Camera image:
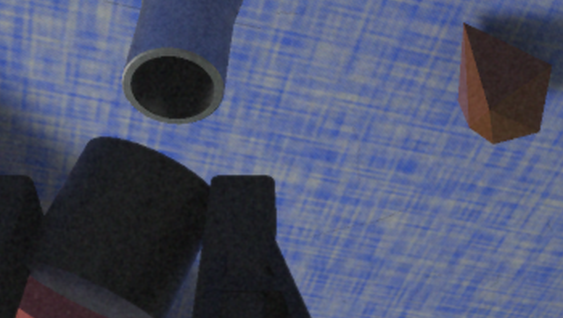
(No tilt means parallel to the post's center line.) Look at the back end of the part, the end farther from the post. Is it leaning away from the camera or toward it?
Away

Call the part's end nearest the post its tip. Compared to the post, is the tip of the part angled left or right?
Right.

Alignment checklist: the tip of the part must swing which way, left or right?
left

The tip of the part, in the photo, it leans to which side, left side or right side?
right
